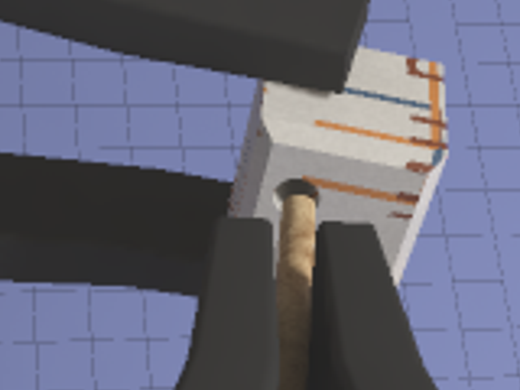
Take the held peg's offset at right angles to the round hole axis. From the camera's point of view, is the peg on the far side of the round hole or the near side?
The near side
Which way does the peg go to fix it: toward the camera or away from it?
Away from the camera, 5 mm.
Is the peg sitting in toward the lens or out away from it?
in
